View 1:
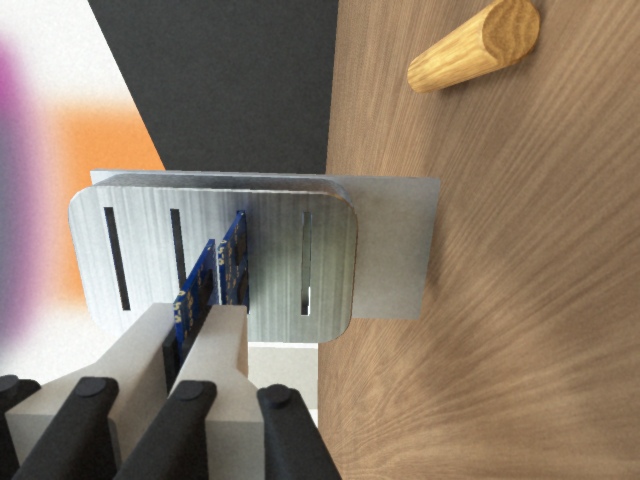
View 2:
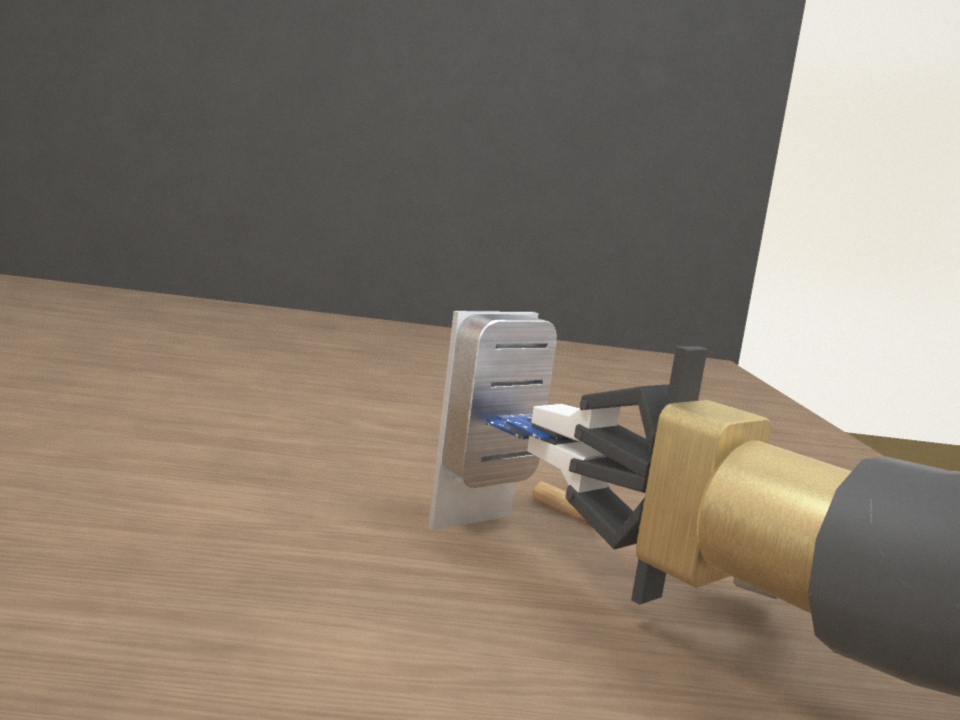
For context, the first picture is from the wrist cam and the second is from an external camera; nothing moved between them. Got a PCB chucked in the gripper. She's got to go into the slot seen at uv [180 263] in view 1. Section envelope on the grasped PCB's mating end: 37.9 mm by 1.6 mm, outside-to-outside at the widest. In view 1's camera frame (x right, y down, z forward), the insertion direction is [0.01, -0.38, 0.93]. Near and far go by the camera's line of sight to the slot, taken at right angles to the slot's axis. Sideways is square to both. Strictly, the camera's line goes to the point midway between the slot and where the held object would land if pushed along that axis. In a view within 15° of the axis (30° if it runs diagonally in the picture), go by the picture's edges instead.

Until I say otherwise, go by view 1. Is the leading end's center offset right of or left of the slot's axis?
Right
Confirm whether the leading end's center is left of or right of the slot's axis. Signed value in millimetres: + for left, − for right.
-14.8
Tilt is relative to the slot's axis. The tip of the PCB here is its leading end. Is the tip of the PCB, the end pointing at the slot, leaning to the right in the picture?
No
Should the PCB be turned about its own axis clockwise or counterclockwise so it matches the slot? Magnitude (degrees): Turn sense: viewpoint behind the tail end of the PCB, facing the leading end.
Counterclockwise, 1°
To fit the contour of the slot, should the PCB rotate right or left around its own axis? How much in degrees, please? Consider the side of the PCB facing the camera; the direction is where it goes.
Left, 1°
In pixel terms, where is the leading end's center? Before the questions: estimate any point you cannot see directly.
(216, 293)
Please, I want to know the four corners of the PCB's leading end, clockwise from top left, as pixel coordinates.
(209, 238), (215, 238), (222, 342), (217, 342)
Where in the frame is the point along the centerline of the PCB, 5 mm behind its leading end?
(212, 302)
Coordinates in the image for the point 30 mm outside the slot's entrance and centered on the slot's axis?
(145, 310)
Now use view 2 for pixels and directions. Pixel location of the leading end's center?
(523, 415)
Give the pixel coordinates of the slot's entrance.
(517, 383)
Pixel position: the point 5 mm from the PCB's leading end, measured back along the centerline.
(529, 417)
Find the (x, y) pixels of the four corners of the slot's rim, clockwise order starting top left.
(491, 382), (543, 379), (542, 384), (490, 387)
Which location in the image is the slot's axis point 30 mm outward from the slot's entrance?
(553, 397)
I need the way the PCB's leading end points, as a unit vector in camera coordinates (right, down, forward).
[-0.59, -0.25, 0.77]
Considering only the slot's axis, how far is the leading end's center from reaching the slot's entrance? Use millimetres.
12.6 mm
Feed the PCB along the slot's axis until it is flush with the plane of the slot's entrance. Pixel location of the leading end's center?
(508, 409)
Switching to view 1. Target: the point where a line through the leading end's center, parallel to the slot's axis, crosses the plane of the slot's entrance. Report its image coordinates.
(224, 275)
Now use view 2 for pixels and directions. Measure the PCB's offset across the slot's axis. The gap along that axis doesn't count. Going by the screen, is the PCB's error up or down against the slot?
The error is down on the screen.
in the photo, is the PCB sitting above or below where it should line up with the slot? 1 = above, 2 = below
2
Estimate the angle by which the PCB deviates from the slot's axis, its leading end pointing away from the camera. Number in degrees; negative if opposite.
1
